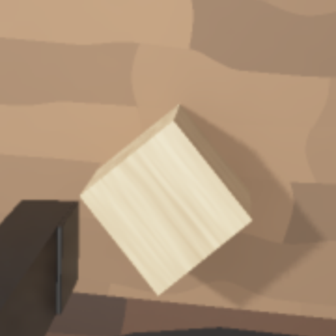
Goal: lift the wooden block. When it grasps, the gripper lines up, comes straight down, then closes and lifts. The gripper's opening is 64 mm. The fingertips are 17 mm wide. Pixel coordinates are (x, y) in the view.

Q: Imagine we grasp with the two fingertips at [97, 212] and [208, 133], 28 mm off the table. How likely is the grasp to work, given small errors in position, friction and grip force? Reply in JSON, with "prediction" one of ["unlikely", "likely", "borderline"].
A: {"prediction": "likely"}
